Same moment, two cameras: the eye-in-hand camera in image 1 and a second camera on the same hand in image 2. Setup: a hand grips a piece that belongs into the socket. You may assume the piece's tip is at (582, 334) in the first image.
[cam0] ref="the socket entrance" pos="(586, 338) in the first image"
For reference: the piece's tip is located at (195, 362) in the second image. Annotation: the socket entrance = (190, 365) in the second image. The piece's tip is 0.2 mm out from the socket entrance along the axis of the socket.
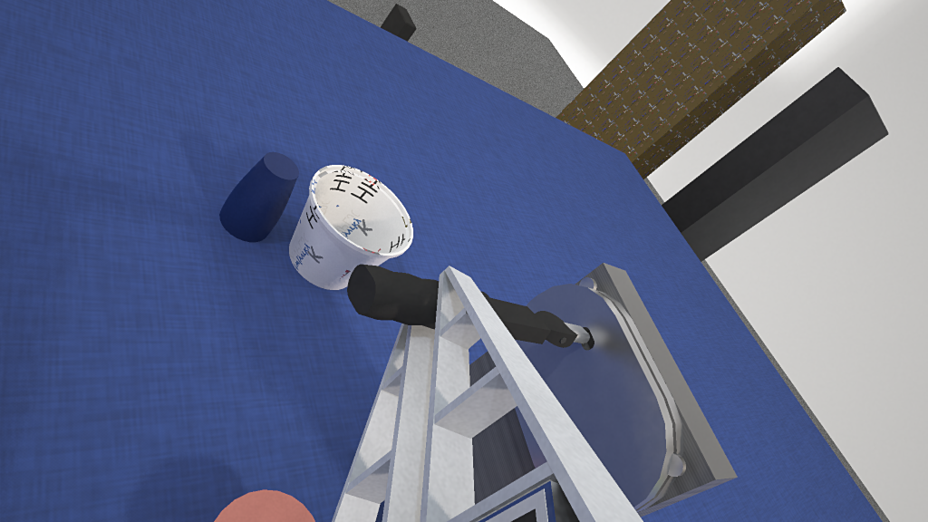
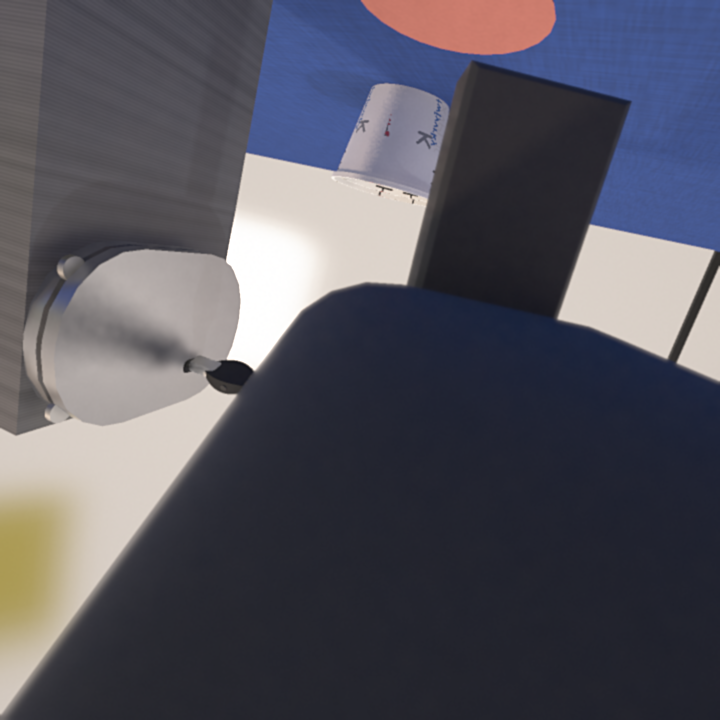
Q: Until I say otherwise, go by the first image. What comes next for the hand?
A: Roll the piece 22° clockwise, as seen from its rear end. Move the piece 0.8 mm toward the bottom of the picture and 1.4 mm nearer to the camera. Then slide it straight in.
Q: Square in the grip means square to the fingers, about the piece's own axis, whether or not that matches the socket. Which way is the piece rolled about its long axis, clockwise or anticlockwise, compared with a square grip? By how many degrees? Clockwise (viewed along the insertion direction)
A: 21° anticlockwise
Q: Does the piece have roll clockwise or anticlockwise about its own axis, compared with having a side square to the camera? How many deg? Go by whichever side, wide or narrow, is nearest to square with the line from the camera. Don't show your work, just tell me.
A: 28° clockwise
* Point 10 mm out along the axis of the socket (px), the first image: (562, 334)
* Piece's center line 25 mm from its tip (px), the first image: (519, 321)
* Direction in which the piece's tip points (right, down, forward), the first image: [0.74, 0.21, 0.63]
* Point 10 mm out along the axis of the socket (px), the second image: (221, 376)
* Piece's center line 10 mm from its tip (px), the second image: (225, 374)
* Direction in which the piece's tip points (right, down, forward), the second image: [-0.91, -0.31, 0.26]
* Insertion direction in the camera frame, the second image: [-0.91, -0.31, 0.27]
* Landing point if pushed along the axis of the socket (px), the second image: (194, 362)
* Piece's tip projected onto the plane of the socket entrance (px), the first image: (582, 334)
